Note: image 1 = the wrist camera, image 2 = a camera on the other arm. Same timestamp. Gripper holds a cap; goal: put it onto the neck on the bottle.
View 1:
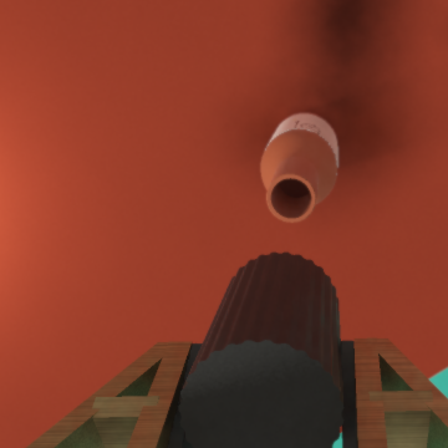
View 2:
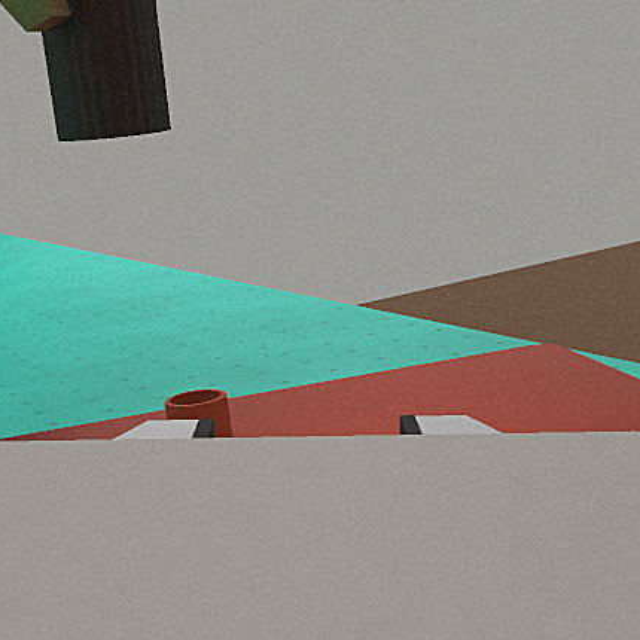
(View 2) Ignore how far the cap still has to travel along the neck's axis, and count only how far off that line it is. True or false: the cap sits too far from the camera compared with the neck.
True
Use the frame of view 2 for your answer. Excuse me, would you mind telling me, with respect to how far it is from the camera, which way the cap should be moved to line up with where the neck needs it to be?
Nearer the camera
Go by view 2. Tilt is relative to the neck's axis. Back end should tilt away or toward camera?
away
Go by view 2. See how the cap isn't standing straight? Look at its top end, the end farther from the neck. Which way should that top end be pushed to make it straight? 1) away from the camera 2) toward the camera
1
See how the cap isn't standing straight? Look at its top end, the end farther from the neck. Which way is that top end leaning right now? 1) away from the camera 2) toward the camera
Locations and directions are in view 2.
2
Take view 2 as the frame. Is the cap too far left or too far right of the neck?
left
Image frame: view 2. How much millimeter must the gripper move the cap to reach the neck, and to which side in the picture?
5.8 mm to the right
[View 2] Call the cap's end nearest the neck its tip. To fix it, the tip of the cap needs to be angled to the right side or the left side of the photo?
It needs to be angled to the right side.
